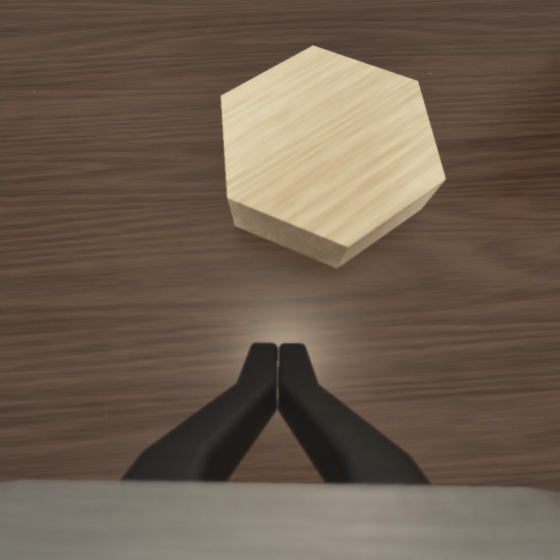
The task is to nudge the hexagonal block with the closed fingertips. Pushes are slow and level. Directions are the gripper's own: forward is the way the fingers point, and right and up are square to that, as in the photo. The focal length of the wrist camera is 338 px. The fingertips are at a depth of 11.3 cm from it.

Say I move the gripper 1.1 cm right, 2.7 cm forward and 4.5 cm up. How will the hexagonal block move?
It slides along with almost no turn.

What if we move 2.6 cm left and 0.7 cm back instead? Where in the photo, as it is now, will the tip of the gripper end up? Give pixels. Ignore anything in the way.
(193, 368)
